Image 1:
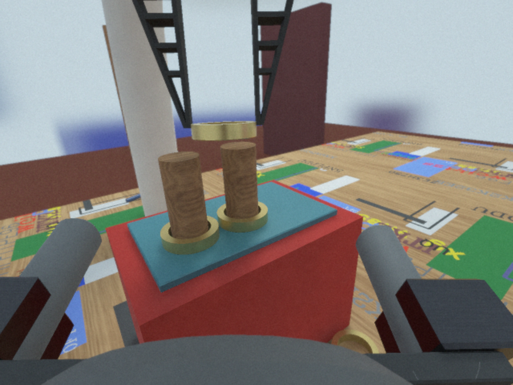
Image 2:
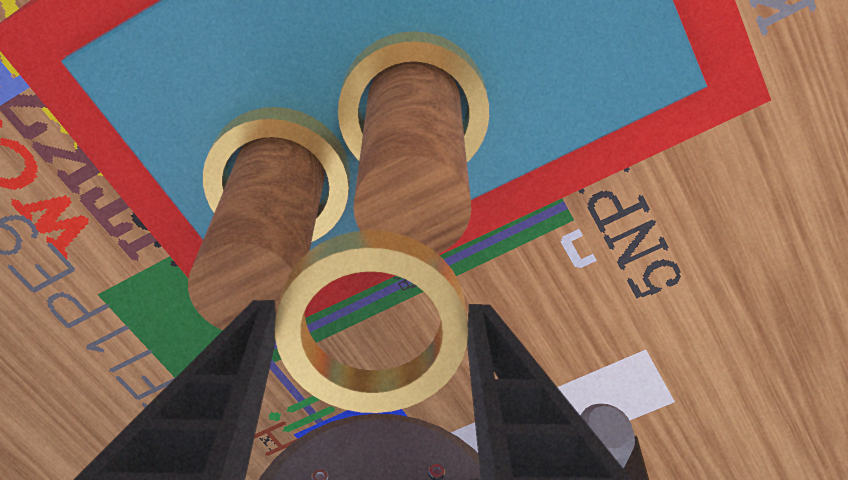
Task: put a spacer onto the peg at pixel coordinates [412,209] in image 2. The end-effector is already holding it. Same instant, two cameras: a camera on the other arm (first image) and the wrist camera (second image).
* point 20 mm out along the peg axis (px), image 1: (235, 110)
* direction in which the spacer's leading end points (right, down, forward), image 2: [-0.03, -0.44, 0.90]
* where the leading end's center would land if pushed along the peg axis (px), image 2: (375, 286)
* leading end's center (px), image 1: (224, 137)
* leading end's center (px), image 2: (373, 313)

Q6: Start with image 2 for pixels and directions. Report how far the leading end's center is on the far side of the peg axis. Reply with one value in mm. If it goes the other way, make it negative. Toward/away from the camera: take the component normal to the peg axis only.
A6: 17

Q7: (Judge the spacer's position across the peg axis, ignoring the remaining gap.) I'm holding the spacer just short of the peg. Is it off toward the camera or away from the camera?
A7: It's off away from the camera.
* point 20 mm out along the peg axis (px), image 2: (411, 270)
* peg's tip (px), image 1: (238, 145)
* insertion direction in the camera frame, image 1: [0.04, 0.92, 0.38]
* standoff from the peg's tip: 8 mm

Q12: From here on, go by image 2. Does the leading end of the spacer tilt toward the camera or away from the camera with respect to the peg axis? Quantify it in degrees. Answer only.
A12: away, 5°

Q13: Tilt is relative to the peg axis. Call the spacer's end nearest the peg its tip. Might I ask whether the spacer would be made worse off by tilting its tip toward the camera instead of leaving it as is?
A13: No
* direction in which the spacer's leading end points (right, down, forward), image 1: [0.04, 0.95, 0.30]
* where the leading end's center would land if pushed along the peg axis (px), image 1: (226, 152)
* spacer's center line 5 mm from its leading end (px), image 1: (224, 127)

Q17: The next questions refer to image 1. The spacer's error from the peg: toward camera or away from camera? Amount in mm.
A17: Toward camera, 17 mm.

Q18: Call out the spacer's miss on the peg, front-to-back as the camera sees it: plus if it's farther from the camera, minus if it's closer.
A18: -17 mm
